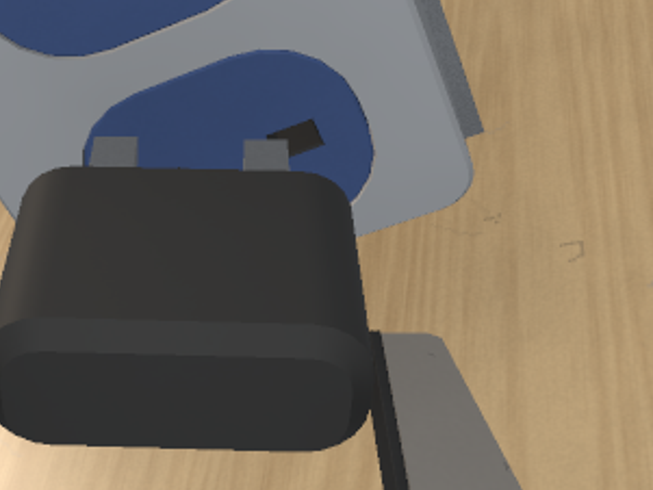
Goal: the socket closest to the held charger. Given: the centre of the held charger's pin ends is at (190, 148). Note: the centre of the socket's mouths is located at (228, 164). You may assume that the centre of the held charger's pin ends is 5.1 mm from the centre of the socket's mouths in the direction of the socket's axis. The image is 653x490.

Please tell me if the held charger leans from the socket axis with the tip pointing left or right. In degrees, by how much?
2° right
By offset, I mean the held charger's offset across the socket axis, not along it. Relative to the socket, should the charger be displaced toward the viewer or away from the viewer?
Away from the viewer
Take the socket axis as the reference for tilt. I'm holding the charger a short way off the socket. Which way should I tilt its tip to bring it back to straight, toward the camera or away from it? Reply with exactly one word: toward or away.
toward
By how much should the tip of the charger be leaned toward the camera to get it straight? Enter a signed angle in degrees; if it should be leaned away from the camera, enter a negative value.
5°
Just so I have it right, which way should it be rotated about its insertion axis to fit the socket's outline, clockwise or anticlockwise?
Anticlockwise
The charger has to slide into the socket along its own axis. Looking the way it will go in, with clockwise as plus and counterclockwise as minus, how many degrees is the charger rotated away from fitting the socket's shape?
+25°
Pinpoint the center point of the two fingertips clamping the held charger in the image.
(177, 348)
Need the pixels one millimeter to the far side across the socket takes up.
5.2
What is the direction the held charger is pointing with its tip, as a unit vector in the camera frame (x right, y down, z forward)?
[0.04, -0.59, 0.80]
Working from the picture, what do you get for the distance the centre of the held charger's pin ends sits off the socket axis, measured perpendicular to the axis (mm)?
9.0
